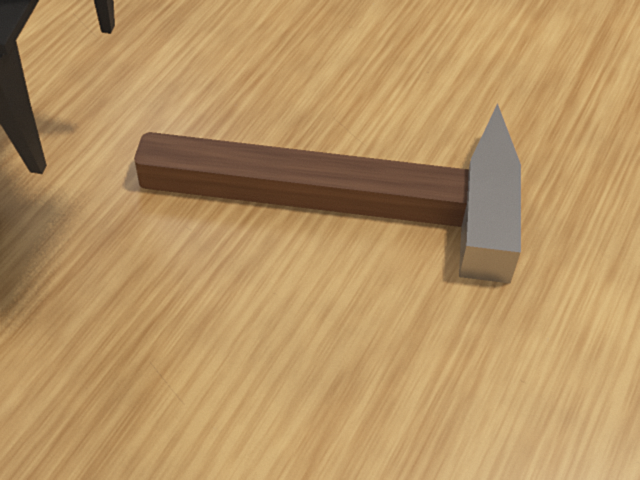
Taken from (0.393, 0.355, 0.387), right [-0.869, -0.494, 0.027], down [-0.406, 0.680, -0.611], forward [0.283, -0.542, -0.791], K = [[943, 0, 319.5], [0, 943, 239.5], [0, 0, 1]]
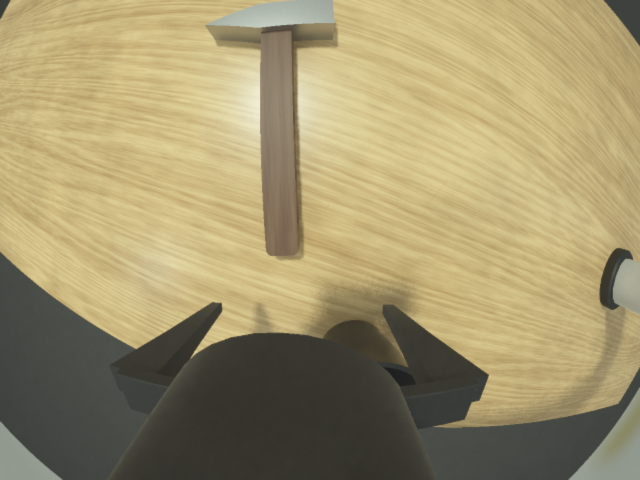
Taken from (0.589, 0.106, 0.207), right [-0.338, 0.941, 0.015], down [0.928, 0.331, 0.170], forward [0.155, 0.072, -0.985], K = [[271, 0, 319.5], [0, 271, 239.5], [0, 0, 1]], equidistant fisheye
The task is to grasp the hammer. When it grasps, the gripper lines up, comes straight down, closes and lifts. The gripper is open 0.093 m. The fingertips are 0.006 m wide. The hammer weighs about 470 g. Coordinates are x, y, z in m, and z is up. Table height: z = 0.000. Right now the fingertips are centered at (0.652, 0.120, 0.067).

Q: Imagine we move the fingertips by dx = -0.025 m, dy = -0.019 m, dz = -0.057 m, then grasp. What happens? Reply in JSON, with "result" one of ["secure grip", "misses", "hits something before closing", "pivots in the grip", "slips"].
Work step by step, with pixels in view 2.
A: Open fingertips: (230, 239) and (353, 240)
Their height above the table: 0.011 m
Way in: clear.
The fingers overlap it by 0.009 m from their tips.
Width at the pads: 0.023 m
Once gripped, the pads press on it about 5° from head-on.
Weight: about 470 g
Center of mass: (281, 31), 0.168 m horizontally from the middle of where it's gripped
That's more twist than the pads can resist.
Answer: {"result": "pivots in the grip"}

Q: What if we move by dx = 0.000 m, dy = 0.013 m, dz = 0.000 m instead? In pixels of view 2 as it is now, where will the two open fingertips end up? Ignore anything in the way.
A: (242, 313) and (401, 313)

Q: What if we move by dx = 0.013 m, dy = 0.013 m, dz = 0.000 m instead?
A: (237, 332) and (392, 333)

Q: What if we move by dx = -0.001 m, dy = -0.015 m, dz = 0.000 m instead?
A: (199, 295) and (359, 299)

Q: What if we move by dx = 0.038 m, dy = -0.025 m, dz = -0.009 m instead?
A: (183, 334) and (319, 342)

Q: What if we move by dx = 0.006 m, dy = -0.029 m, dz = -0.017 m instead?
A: (188, 288) and (329, 293)

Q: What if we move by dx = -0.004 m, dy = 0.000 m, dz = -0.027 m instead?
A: (236, 284) and (375, 286)

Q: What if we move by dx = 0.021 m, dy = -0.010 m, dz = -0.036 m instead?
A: (219, 305) and (346, 308)

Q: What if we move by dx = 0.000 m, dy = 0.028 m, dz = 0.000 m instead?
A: (267, 323) and (422, 320)
